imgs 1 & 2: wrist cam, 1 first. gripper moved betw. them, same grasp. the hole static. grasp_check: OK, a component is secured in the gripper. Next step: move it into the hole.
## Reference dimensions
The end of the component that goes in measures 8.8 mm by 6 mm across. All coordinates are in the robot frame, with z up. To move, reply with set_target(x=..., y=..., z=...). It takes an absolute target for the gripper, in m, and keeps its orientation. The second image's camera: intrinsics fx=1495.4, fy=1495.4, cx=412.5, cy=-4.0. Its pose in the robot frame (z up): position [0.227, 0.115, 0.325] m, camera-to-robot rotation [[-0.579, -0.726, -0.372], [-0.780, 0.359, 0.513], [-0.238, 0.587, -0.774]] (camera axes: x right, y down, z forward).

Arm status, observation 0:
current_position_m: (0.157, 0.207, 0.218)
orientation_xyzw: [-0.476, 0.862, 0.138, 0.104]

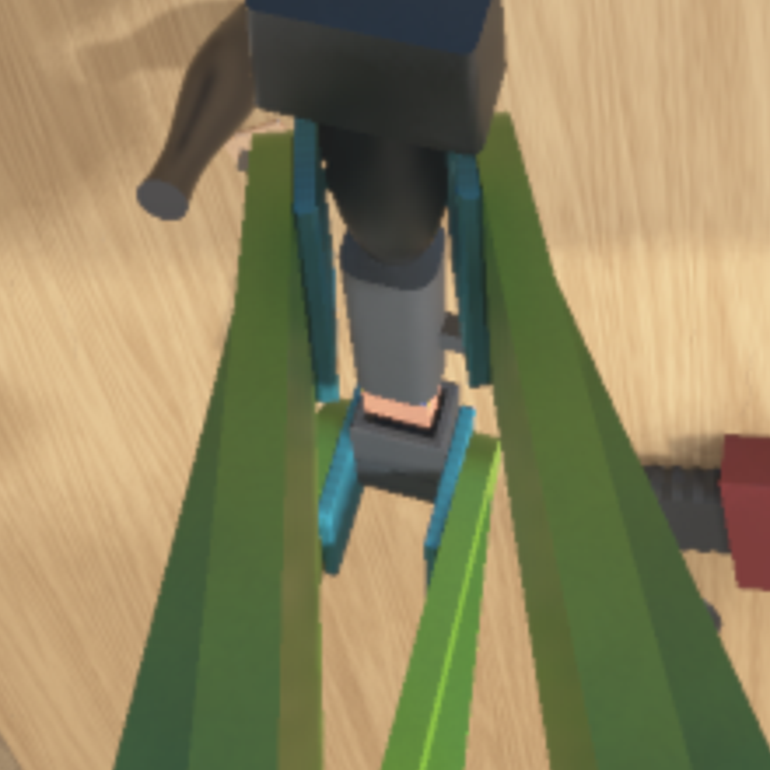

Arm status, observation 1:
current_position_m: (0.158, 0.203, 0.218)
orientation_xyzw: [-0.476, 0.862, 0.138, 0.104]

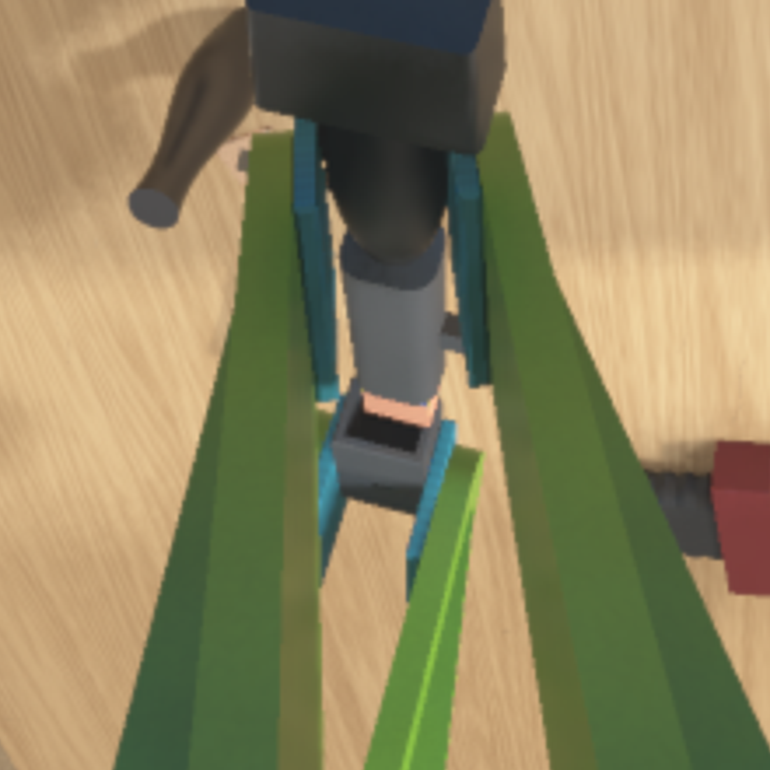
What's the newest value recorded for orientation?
[-0.476, 0.862, 0.138, 0.104]
